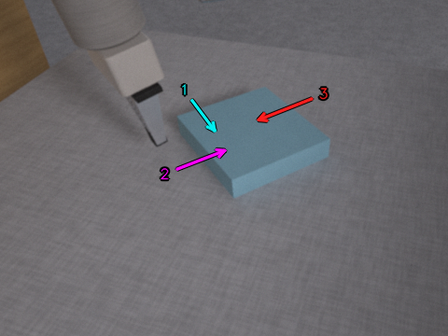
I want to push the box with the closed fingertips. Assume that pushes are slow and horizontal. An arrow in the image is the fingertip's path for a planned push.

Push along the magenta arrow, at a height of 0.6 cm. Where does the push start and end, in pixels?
From [177, 169] to [224, 150]

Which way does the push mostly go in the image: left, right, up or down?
right

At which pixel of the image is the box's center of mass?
[251, 136]

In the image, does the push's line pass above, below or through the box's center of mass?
Through it

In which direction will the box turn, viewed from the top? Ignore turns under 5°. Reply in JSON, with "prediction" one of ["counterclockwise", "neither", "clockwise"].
{"prediction": "neither"}
